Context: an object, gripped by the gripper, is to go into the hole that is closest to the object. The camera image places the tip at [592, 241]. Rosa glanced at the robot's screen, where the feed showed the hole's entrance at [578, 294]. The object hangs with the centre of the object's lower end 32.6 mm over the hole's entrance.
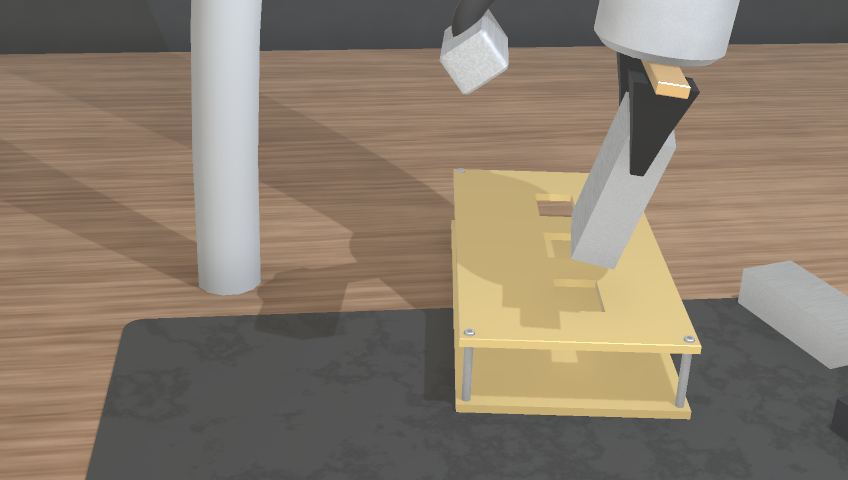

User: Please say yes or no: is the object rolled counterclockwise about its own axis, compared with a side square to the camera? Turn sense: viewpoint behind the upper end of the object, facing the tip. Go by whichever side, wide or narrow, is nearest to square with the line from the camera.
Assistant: yes

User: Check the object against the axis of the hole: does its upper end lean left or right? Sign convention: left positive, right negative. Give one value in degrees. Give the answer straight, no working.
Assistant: -15

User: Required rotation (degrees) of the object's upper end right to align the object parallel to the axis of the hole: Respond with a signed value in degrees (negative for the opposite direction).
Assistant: -15

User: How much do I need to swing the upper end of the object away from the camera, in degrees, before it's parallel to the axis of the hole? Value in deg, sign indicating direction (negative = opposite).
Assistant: 16

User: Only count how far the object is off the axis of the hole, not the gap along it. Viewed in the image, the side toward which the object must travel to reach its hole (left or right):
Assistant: Left

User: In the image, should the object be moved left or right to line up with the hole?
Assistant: Left

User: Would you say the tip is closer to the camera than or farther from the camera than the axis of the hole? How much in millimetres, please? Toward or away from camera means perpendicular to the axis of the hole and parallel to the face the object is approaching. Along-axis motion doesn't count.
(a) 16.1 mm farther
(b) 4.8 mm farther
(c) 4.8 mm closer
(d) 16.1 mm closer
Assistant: b

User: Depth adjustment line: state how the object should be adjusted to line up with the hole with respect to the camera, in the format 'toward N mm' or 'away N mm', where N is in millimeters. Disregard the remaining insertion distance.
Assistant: toward 4.8 mm

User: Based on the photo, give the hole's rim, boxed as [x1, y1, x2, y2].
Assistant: [552, 278, 605, 311]

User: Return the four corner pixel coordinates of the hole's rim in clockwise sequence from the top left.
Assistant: [552, 278], [596, 280], [605, 311], [559, 310]

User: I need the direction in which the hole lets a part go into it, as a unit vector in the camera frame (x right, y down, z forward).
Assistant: [-0.03, 0.91, 0.42]

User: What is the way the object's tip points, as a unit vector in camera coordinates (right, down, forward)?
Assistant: [-0.23, 0.70, 0.67]

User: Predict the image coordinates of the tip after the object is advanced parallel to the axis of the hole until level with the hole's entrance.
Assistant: [586, 291]

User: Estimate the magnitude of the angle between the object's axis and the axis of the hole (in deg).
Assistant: 22°
